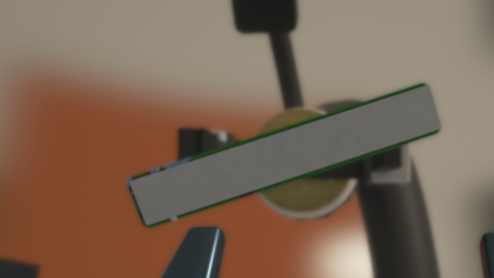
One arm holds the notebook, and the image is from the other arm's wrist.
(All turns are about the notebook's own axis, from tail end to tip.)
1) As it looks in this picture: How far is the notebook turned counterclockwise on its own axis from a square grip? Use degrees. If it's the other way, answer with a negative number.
19
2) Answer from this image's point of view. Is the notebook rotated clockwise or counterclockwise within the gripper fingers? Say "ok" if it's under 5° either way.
counterclockwise
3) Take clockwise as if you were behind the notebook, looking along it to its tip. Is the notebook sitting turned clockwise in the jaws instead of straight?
yes
